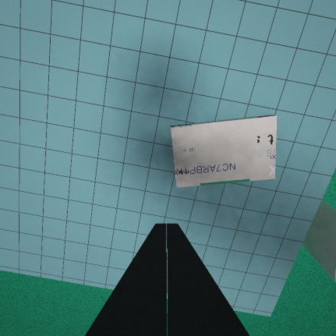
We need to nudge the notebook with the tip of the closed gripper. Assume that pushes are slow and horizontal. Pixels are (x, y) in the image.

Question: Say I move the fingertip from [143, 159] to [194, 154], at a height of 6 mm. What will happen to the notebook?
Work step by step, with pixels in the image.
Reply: In the image, it goes mostly right.
The center of mass is at [223, 152].
The push's line passes through the center of mass.
Pushing right, through the center of mass, slides it with almost no turn.
Answer: It slides along with almost no turn.
